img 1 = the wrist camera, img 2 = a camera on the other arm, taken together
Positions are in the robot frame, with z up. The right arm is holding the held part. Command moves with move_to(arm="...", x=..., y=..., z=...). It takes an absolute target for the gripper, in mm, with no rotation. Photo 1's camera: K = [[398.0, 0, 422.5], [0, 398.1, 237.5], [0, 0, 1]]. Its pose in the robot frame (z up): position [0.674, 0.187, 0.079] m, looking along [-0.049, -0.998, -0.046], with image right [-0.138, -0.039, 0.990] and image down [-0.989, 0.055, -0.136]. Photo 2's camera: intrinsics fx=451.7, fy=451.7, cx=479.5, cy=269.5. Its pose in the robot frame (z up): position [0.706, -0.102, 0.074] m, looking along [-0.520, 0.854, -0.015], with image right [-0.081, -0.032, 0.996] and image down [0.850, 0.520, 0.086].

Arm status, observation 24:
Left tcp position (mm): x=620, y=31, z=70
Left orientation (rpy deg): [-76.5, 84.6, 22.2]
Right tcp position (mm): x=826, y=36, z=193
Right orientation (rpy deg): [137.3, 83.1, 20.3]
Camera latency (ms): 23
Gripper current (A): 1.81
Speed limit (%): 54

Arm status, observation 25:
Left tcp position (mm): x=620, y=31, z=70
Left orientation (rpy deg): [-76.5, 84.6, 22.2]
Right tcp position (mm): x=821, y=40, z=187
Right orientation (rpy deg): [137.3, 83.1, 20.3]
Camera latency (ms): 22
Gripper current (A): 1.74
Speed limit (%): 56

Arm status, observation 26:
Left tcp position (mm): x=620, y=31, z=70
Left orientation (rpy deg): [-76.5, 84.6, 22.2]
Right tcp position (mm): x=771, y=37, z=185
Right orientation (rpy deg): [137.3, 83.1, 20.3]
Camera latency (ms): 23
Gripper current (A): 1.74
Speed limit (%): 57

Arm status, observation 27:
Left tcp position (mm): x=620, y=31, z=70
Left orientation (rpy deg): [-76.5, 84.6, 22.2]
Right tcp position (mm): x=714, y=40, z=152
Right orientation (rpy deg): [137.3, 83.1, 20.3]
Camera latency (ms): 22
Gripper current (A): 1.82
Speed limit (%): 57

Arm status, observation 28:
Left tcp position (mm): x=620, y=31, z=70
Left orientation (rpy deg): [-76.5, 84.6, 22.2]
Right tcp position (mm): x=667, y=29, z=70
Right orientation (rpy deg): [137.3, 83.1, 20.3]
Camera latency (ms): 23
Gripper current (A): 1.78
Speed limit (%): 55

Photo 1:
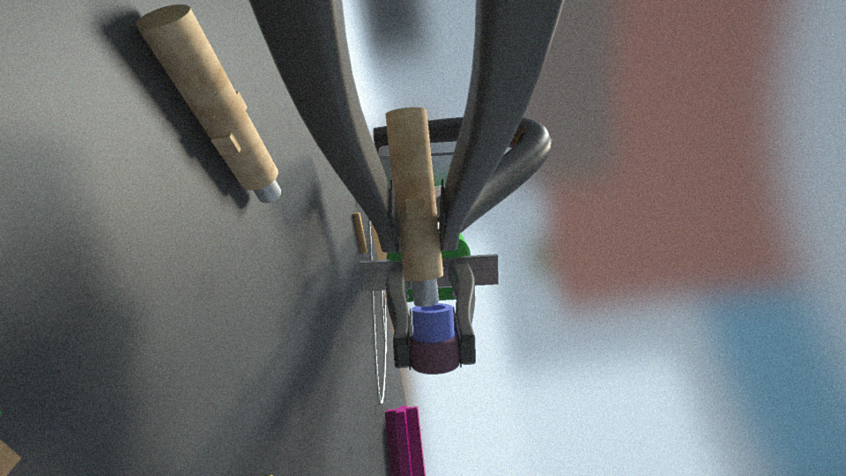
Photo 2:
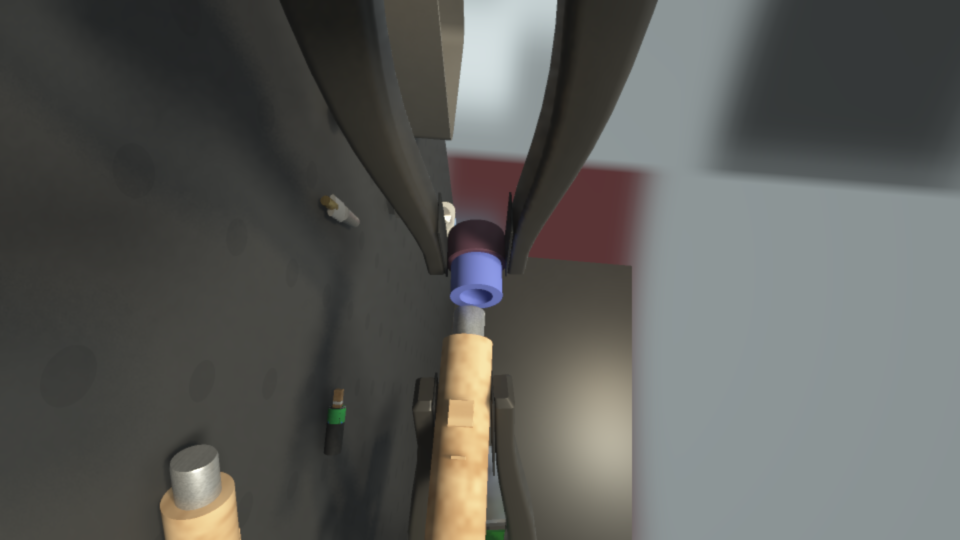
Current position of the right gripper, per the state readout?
x=667, y=29, z=70
